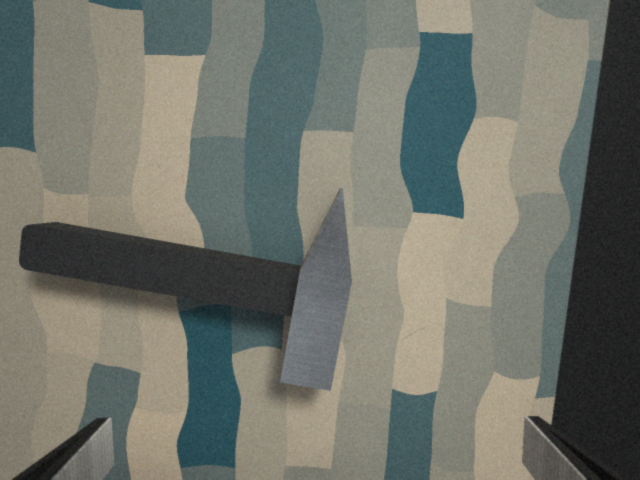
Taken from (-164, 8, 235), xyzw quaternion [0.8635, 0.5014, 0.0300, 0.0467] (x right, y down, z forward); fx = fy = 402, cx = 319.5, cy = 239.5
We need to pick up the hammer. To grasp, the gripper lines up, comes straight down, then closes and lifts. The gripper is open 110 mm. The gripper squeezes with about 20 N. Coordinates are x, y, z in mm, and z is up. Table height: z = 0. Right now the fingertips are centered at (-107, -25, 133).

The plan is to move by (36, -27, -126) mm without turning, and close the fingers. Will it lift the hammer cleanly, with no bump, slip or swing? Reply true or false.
false
